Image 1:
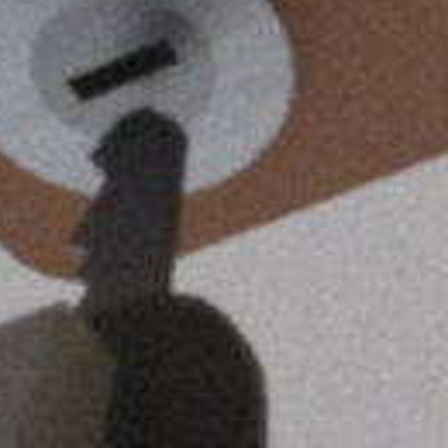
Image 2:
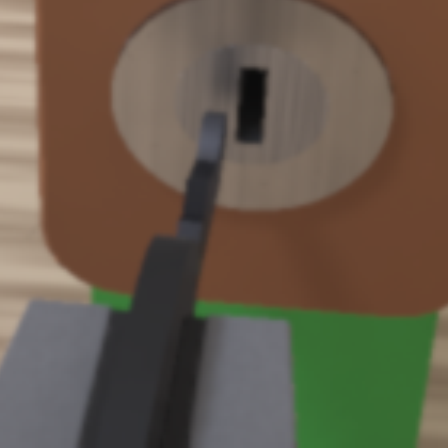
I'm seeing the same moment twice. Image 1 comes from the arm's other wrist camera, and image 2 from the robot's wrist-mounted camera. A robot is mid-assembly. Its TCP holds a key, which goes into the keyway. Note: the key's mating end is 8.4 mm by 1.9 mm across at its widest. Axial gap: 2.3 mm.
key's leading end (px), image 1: (139, 118)
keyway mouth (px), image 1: (123, 70)
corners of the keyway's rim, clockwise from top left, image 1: (63, 80), (165, 36), (183, 61), (81, 103)
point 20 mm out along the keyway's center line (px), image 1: (76, 288)
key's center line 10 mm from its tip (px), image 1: (122, 226)
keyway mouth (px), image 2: (251, 105)
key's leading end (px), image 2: (217, 122)
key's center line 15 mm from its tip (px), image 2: (185, 262)
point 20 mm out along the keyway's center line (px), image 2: (224, 295)
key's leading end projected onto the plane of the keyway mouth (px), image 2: (220, 104)
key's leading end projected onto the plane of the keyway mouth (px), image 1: (143, 96)
